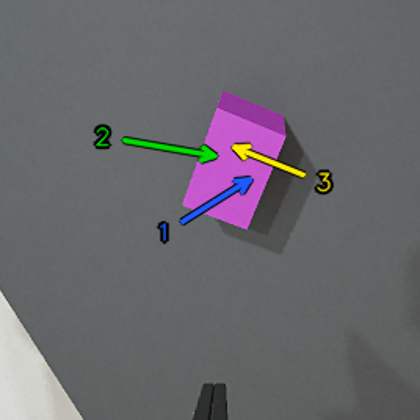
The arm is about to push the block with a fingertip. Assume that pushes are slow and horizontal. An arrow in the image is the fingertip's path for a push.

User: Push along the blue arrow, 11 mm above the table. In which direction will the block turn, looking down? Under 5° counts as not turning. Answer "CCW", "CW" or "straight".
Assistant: CCW
